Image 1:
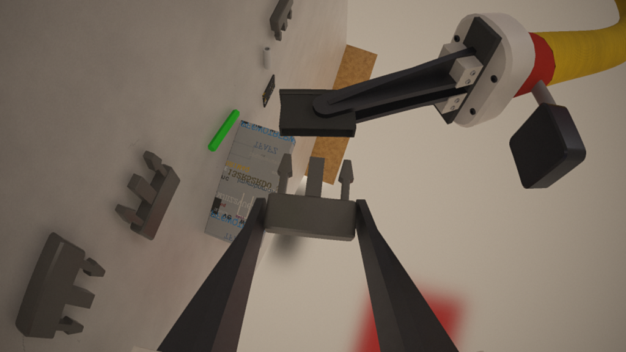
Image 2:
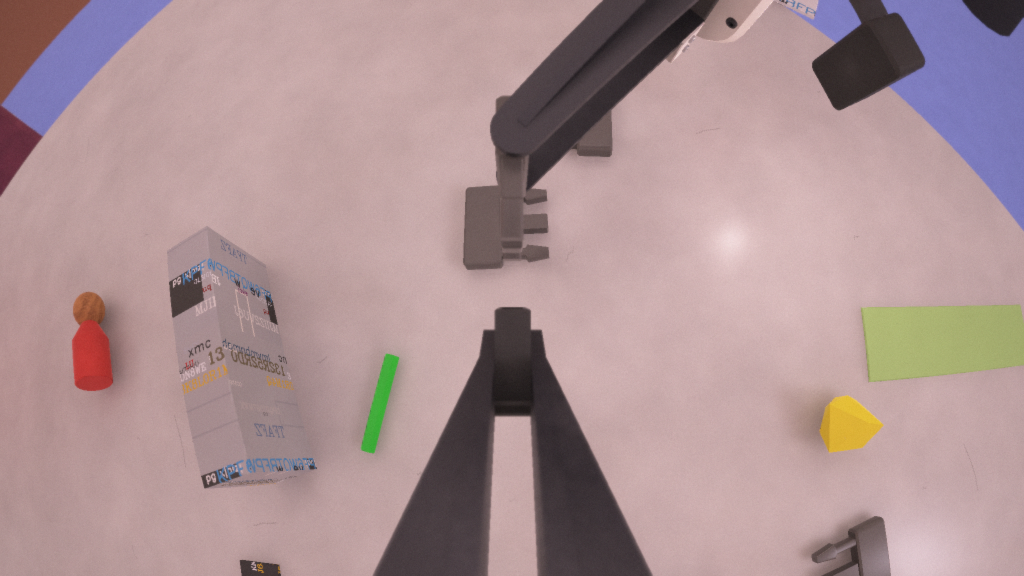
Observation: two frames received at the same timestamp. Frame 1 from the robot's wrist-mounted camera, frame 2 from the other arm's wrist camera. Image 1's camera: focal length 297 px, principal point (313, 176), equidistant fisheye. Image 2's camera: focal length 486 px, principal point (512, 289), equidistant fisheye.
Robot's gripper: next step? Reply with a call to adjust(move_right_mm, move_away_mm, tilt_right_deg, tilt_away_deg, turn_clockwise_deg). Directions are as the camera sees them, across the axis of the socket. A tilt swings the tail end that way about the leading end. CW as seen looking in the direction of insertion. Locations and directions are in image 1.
adjust(0.0, -0.1, 5, 0, 0)
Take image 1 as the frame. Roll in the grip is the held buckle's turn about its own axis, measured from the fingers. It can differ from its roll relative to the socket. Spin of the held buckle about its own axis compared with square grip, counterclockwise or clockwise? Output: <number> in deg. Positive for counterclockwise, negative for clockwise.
0
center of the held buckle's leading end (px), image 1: (317, 159)
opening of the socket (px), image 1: (317, 132)
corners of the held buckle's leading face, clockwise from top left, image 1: (283, 153), (351, 159), (349, 165), (284, 159)
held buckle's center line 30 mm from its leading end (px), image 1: (310, 217)
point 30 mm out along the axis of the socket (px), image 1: (317, 184)
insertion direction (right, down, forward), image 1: [0.01, -0.90, 0.44]
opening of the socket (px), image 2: (512, 307)
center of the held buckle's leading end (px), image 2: (512, 250)
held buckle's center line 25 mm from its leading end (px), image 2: (512, 167)
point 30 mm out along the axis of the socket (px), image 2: (512, 202)
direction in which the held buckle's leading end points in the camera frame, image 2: [0.00, 0.99, -0.12]
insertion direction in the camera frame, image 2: [0.00, 1.00, -0.02]
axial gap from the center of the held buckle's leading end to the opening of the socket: 16 mm
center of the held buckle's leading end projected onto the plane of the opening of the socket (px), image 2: (512, 307)
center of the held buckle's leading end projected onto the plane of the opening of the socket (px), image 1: (317, 132)
